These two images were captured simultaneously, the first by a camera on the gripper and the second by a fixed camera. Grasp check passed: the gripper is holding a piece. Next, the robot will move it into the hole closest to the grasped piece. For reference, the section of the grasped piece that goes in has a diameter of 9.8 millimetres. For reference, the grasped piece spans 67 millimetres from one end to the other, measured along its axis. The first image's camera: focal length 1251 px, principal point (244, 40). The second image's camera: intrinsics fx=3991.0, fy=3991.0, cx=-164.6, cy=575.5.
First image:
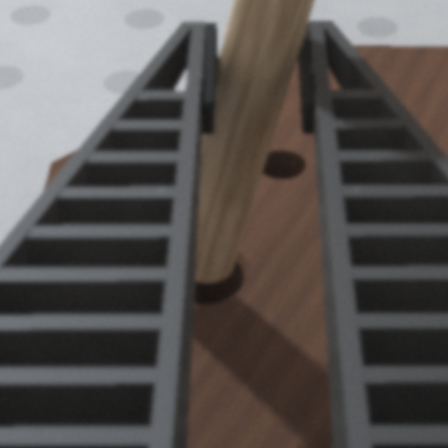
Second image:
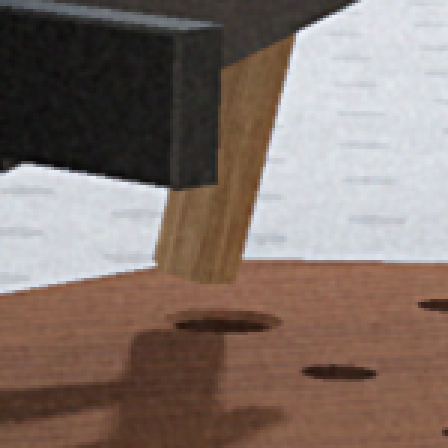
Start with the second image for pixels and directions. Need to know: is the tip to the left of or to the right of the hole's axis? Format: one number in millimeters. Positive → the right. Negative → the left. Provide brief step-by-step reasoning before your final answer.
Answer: Tip at (195, 266), hole at (222, 320)
Gap along the axis ≈ 6.6 mm
Pushed straight in, it lands at (193, 325)
Its miss has a component of 29.1 px to the left
Scale that way ≈ 8.94 px/mm
Offset = 29.1 / 8.94 = 3.3 mm
=> -3.3
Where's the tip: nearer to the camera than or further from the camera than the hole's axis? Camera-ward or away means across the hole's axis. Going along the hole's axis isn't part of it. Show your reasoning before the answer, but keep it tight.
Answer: The second image: tip at (195, 266), hole at (222, 320)
The first image: tip at (199, 258), hole at (205, 272)
Let g be the gap along the axis, d the offset away from the second image's camera, and s the offset to the right in the second image
s ≈ -3.2 mm
In the second image it looks 5.9 mm out along the axis: 0.98 g + 0.2 d = 5.9
In the first image it looks -0.7 mm across the axis (right is positive): -0.61 d + 0.79 s = -0.7
Solving: g = 6.6 mm, d = -3.0 mm
=> nearer
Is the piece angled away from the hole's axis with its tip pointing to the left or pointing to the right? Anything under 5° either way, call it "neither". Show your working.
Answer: Tip at (195, 266)
20 mm back along its center line: (235, 98)
If it were straight, that would be at (201, 88)
The difference has a component of 34.2 px to the right
At about 9.15 px/mm, that's 34.2 / 9.15 = 3.7 mm
Its tail end leans asin(3.7 / 20) = 11° that way, so its tip points to the left
=> left
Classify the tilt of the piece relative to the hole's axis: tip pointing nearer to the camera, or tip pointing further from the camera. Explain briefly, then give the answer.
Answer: If it were straight, the piece would be seen about 79° from end-on
It's seen about 70° from end-on
Its tail end leans 79 - 70 = 9° nearer to the camera, so its tip points further from the camera
=> further
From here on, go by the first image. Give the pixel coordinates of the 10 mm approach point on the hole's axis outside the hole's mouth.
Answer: (203, 219)
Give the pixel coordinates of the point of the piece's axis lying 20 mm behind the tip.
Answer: (231, 147)
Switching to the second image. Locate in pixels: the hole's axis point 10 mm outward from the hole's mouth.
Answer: (226, 232)
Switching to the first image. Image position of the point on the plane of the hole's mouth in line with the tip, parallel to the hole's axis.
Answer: (201, 293)
